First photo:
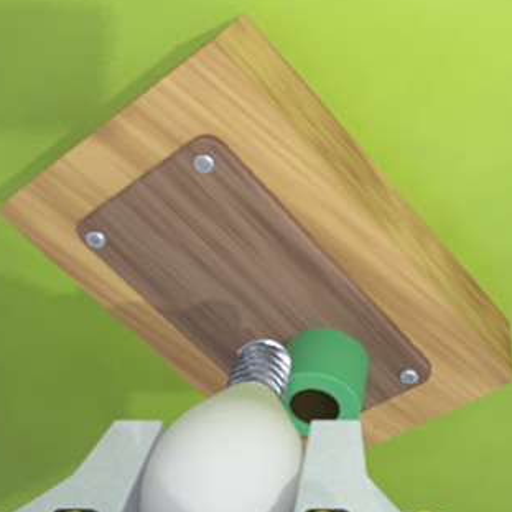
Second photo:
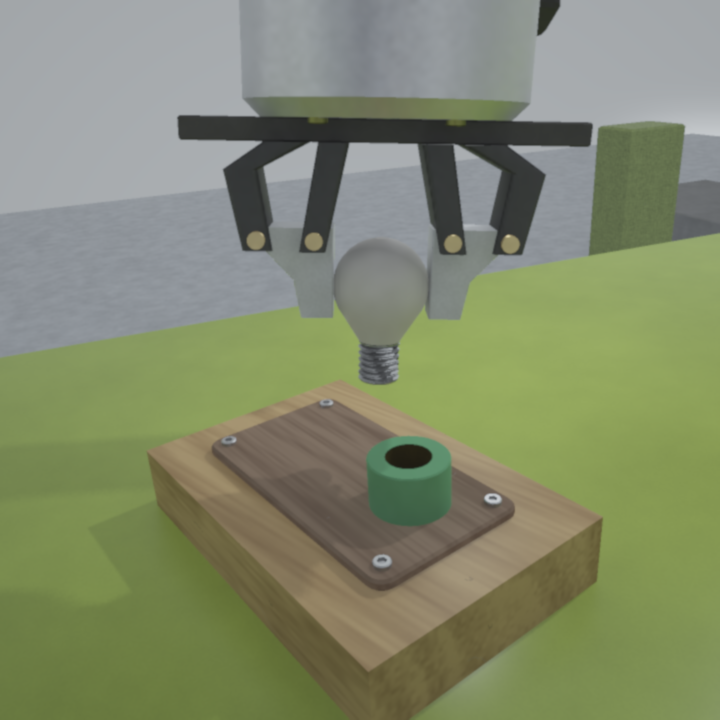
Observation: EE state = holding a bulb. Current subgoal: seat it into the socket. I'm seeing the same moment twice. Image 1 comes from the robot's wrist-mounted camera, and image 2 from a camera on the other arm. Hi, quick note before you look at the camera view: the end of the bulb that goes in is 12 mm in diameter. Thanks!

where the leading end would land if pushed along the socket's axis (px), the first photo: (278, 322)
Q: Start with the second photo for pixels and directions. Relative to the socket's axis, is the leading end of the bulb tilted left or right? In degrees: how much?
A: 4 degrees left
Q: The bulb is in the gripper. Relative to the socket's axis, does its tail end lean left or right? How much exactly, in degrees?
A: 4 degrees right
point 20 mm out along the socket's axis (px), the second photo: (406, 387)
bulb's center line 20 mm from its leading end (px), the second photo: (380, 311)
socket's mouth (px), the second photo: (408, 456)
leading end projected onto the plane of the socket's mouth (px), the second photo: (379, 410)
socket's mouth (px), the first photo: (314, 407)
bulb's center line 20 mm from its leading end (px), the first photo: (238, 443)
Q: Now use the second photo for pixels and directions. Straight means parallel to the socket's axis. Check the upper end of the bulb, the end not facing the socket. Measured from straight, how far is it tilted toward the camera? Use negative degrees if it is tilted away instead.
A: -5°
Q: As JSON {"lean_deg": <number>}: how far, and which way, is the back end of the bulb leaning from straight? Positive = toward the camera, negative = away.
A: {"lean_deg": -5}
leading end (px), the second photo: (378, 378)
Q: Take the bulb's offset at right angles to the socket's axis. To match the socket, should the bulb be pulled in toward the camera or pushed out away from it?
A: Pulled in
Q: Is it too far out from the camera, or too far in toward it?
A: Too far out from the camera, 26.2 mm.
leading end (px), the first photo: (264, 360)
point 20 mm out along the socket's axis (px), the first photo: (293, 490)
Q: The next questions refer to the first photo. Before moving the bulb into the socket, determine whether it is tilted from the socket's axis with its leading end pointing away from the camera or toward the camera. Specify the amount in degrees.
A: 6 degrees away
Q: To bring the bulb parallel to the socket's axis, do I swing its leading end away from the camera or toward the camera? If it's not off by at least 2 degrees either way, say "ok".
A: toward
